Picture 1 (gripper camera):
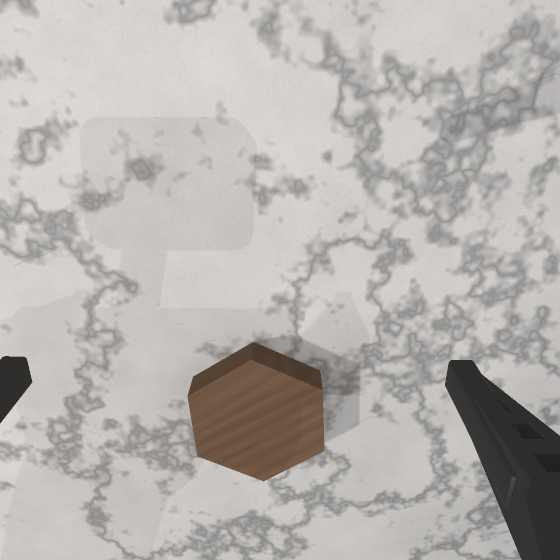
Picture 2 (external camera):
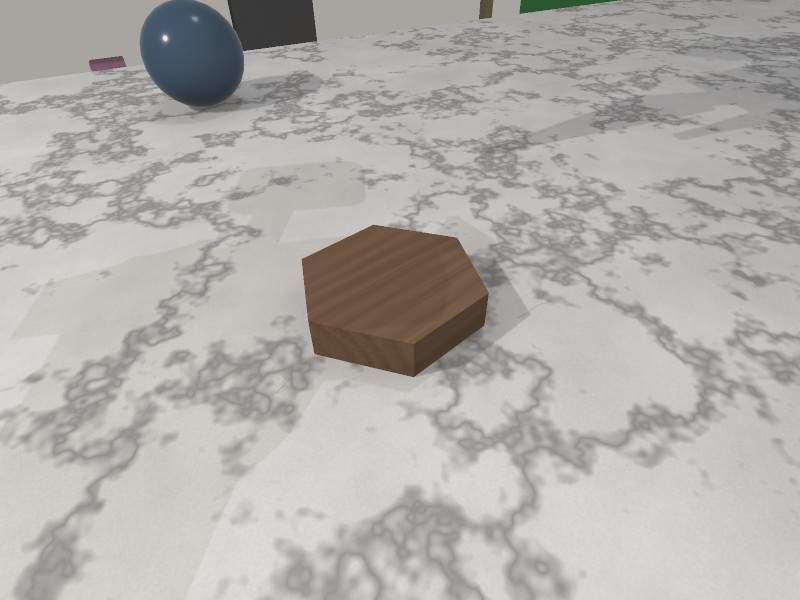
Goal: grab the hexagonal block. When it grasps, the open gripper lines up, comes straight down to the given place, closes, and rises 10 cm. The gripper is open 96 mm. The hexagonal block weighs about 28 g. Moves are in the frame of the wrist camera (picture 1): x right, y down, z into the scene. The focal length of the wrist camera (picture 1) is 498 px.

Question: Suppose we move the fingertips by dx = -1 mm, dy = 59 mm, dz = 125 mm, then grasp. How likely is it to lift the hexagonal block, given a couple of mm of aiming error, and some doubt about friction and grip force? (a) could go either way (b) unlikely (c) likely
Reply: a

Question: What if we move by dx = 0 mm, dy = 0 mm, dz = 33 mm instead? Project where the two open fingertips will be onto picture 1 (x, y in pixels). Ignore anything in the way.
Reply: (86, 349) and (409, 352)

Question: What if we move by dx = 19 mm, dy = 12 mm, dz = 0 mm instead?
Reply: (114, 419) and (530, 423)

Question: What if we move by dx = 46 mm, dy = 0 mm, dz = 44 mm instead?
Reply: (242, 344) and (542, 346)

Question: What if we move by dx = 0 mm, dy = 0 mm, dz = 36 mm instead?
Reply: (90, 347) and (406, 350)
